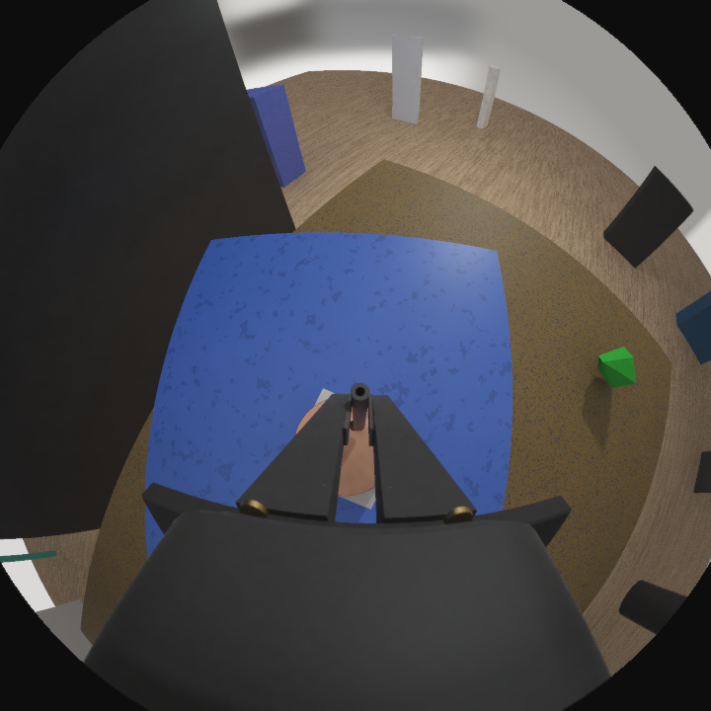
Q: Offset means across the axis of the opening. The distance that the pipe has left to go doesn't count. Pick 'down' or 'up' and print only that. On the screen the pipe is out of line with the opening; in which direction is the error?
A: down
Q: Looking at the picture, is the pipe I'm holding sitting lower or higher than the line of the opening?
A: lower
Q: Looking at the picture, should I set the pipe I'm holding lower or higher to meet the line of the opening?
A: higher
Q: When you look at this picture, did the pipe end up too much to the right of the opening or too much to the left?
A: right
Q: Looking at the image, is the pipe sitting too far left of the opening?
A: No
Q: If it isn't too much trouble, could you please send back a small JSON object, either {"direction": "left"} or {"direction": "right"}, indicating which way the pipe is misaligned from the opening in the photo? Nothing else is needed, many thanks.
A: {"direction": "right"}
